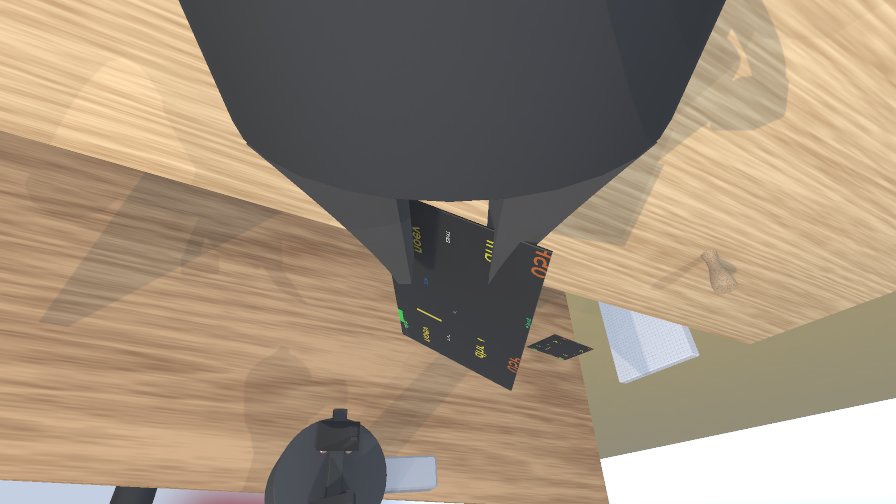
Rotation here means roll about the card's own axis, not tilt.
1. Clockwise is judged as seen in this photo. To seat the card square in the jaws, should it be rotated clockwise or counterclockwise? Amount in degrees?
Counterclockwise, 29°
